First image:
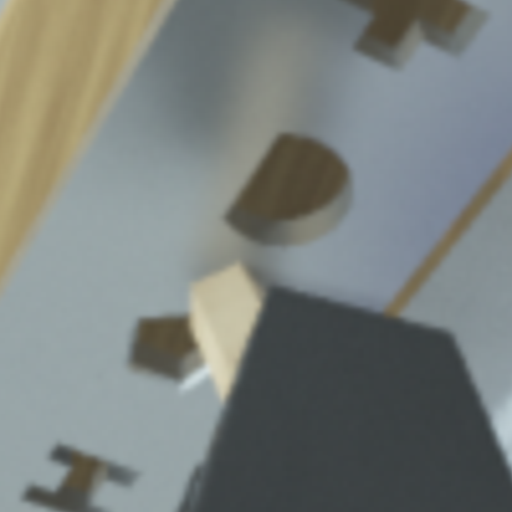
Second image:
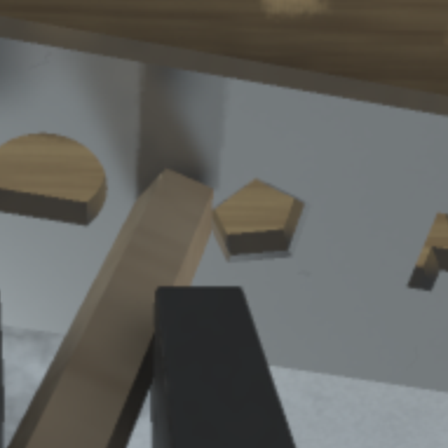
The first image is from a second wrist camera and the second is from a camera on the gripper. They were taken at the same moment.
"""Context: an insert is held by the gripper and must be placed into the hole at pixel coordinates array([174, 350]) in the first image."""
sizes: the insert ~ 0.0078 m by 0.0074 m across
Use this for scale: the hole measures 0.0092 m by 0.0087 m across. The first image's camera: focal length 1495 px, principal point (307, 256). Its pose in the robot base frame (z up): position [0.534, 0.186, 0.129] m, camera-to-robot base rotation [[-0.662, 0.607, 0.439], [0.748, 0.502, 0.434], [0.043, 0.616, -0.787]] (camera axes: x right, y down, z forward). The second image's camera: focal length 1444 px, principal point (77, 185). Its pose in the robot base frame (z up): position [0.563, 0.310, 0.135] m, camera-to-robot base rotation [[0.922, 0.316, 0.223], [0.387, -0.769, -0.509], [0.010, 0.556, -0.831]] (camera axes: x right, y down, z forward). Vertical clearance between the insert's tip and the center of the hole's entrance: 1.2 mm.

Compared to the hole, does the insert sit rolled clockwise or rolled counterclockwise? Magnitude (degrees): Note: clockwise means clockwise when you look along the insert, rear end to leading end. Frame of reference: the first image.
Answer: Counterclockwise, 12°
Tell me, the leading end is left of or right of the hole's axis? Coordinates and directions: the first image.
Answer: Right
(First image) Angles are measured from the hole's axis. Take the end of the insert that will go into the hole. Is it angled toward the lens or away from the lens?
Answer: Away from the lens
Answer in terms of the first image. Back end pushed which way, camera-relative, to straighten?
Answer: Away from the camera.
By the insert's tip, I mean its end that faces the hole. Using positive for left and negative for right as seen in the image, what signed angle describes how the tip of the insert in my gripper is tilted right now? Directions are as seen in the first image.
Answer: 12°
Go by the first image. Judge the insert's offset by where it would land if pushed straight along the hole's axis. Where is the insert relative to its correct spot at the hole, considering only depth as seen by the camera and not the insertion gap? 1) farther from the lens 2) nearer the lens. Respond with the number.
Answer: 2
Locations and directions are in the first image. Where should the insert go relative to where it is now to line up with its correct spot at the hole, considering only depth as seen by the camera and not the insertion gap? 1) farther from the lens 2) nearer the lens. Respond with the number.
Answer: 1
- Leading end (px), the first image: (227, 303)
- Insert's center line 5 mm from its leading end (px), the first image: (239, 328)
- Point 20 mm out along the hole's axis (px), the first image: (168, 506)
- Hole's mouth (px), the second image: (258, 223)
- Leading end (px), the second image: (177, 207)
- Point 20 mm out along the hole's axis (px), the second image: (285, 359)
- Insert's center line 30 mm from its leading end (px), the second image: (101, 373)
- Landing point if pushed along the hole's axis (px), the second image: (176, 199)
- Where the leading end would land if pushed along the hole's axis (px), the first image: (227, 294)
